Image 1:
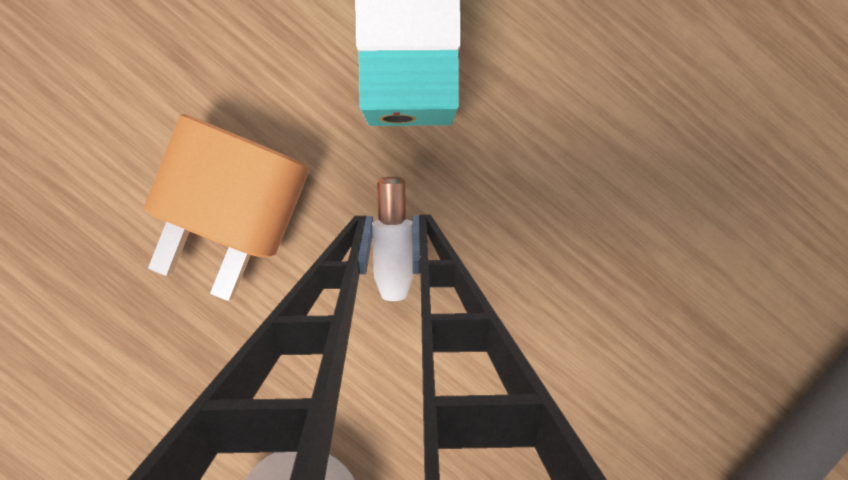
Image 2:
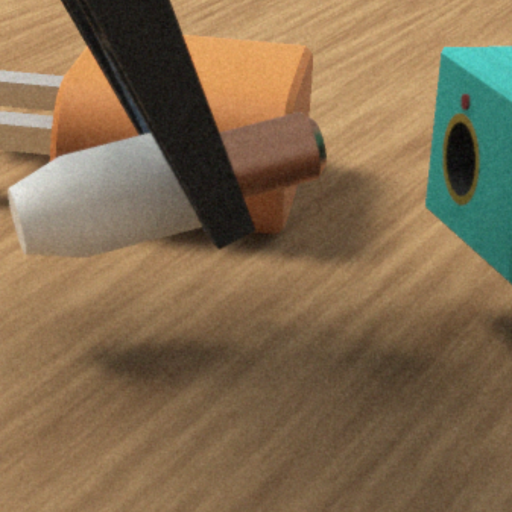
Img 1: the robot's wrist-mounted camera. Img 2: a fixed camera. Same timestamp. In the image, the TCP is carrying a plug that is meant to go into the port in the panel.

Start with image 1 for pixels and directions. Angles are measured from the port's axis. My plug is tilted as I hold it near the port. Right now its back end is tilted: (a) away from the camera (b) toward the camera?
a
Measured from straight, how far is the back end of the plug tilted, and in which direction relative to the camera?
14°, away from the camera
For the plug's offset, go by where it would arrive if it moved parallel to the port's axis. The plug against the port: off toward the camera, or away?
toward the camera
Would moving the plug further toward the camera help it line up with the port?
No
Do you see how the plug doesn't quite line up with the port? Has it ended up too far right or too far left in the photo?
It's ended up too far left.
